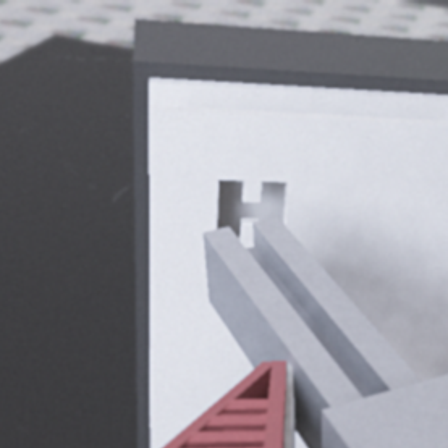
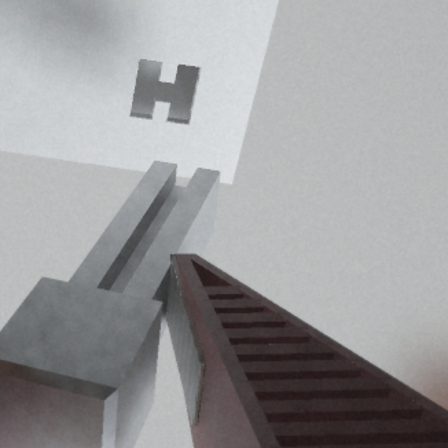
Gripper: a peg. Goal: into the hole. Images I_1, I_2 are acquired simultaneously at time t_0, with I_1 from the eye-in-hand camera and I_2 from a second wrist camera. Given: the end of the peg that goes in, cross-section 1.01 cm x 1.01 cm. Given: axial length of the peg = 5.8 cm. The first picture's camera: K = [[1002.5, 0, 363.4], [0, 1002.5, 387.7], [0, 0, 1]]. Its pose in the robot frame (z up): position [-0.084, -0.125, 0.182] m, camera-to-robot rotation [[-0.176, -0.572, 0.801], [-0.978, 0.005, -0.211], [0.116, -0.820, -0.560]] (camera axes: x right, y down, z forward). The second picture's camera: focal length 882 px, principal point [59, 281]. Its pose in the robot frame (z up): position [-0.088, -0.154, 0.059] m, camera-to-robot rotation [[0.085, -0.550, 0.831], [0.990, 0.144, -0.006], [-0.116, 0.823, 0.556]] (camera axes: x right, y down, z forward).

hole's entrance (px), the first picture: [251, 213]
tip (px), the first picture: [242, 259]
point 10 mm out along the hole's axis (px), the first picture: [257, 242]
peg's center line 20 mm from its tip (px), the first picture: [303, 339]
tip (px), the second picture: [184, 196]
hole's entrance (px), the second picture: [164, 92]
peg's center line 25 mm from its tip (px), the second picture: [138, 274]
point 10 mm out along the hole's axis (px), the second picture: [165, 114]
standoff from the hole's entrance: 26 mm
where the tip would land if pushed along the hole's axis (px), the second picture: [179, 126]
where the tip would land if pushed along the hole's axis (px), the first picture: [229, 177]

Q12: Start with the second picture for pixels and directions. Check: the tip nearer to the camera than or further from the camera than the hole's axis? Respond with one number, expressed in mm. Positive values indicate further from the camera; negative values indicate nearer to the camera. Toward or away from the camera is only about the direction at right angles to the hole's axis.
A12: 7

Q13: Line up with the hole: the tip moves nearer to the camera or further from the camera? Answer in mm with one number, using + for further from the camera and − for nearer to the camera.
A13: -7

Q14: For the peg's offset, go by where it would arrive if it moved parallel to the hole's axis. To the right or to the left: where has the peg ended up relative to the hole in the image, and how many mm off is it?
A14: To the right, 2 mm

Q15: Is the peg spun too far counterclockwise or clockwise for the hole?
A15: Counterclockwise

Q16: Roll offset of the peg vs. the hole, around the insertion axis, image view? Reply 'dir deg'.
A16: ccw 6

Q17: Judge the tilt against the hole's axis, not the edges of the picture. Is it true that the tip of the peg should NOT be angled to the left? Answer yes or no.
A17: no

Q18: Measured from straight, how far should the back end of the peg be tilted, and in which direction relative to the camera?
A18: 4°, away from the camera

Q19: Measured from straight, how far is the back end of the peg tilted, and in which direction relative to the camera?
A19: 4°, toward the camera

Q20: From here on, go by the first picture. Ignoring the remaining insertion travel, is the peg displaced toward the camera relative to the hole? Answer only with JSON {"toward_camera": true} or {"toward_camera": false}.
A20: {"toward_camera": true}

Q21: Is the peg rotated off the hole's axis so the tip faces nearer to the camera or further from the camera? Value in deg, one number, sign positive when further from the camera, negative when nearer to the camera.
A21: -4

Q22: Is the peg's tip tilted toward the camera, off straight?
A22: Yes.
